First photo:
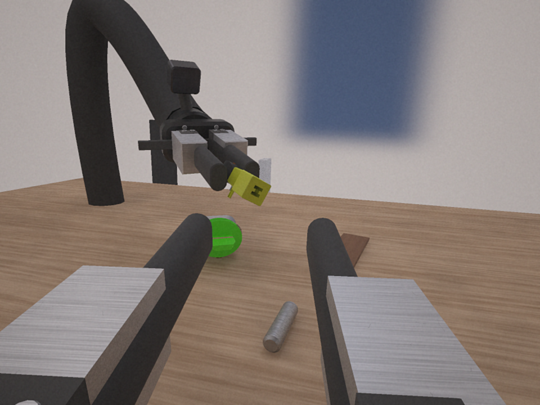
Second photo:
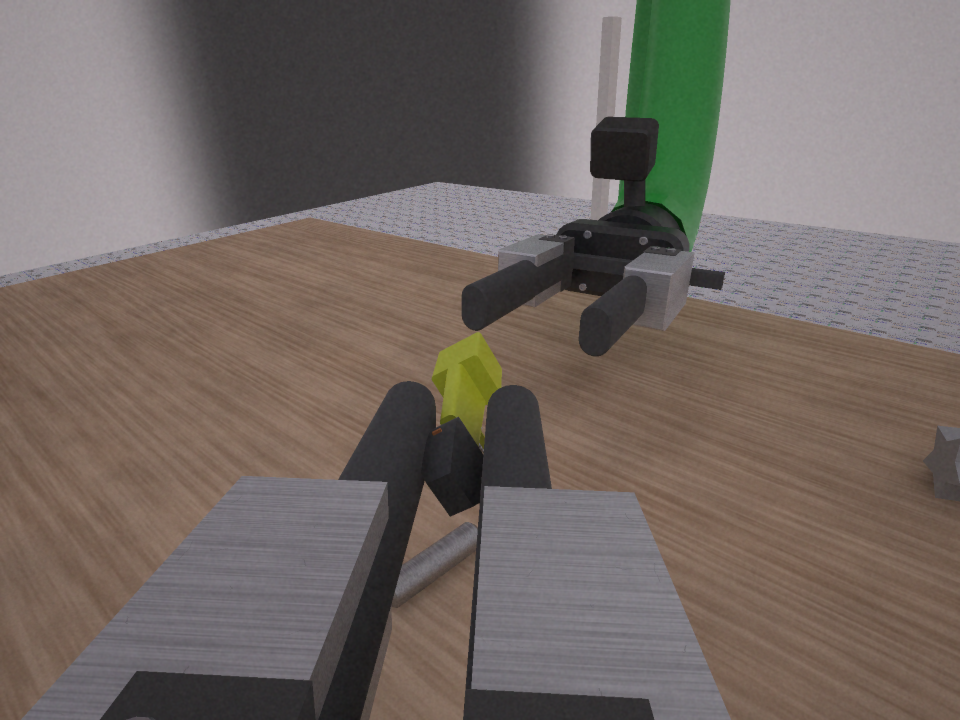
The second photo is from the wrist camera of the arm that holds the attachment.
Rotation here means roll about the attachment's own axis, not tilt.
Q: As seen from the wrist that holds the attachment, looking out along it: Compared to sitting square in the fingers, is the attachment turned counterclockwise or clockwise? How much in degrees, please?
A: Counterclockwise, 31°

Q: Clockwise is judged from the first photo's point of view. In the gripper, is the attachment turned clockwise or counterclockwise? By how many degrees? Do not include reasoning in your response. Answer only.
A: Clockwise, 31°

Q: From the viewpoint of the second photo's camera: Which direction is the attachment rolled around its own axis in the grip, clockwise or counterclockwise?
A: Counterclockwise

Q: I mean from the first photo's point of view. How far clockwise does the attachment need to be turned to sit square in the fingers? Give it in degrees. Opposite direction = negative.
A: -31

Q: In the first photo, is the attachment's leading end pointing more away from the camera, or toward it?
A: Toward
